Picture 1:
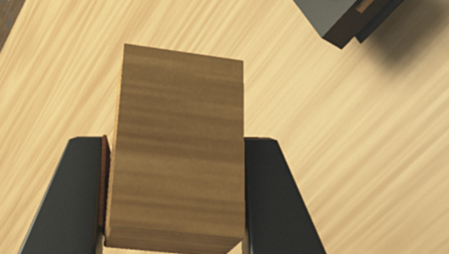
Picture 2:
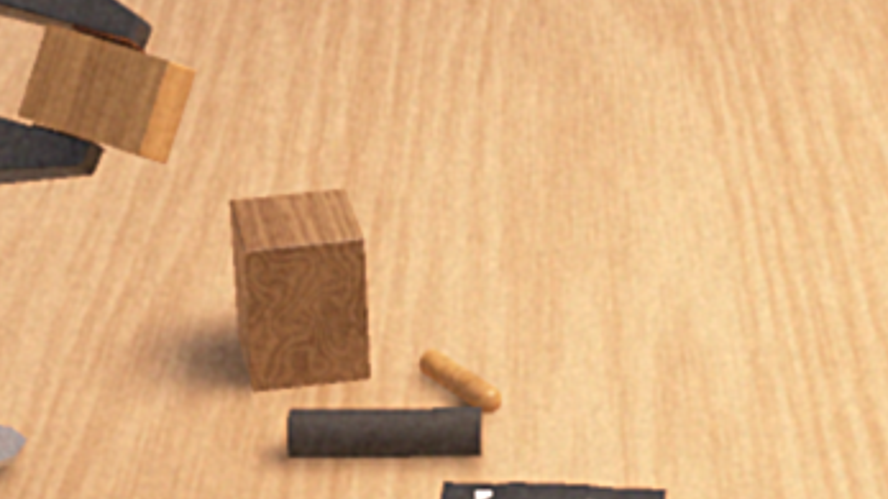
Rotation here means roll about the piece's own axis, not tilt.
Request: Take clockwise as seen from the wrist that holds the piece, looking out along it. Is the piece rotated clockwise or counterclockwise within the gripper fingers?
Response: Clockwise
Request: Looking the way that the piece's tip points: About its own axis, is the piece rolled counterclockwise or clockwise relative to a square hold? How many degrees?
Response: Clockwise, 11°
